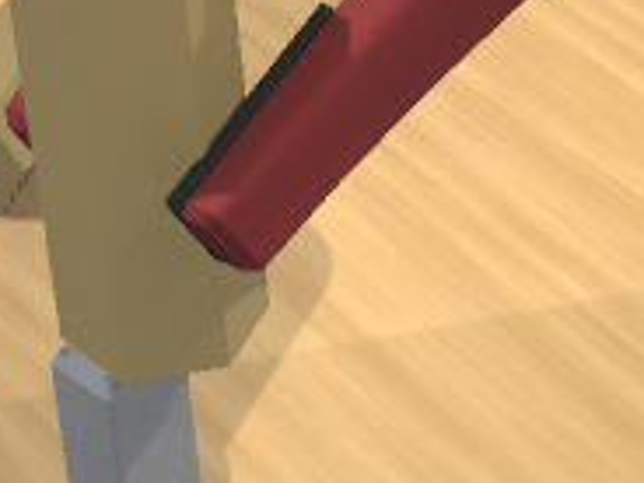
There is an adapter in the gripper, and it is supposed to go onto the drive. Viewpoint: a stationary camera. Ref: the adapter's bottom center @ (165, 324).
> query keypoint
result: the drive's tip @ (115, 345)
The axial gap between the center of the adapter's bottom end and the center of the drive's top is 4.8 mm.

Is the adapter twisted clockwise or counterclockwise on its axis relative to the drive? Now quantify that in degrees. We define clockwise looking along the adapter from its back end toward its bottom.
Counterclockwise, 28°
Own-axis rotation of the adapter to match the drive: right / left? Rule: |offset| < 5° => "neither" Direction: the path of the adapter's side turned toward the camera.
Left
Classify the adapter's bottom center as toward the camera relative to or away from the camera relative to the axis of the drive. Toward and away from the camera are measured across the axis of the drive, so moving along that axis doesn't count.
Toward
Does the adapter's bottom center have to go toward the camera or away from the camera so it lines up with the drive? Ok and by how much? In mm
Away, 5 mm
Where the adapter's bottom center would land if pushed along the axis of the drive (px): (171, 366)
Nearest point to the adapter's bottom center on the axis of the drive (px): (110, 302)
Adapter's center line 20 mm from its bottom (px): (141, 139)
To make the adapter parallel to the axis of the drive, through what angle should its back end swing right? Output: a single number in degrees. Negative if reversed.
0
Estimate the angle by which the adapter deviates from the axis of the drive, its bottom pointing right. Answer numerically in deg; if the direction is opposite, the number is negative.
0
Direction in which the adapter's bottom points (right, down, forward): [0.11, 0.84, 0.53]
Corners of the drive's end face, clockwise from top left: (57, 346), (122, 310), (174, 343), (108, 380)
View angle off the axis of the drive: 55°
